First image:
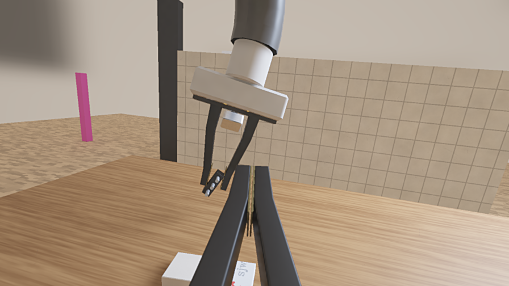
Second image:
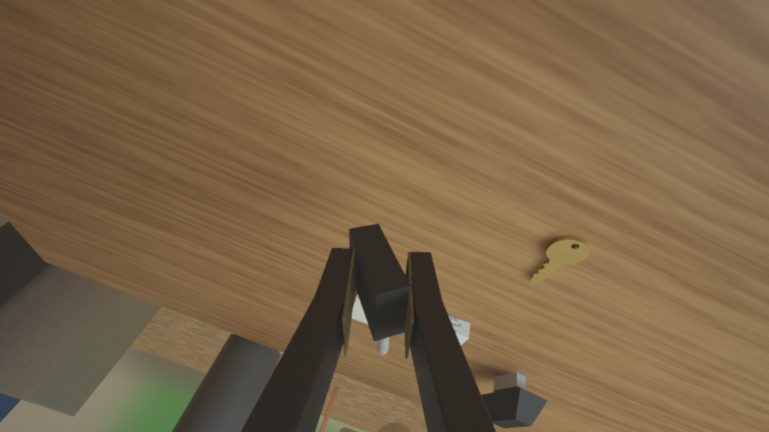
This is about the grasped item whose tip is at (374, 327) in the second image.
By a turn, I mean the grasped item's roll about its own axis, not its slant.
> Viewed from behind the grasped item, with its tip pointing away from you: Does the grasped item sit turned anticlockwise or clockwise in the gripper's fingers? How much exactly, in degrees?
21° anticlockwise

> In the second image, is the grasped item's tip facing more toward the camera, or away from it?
Away
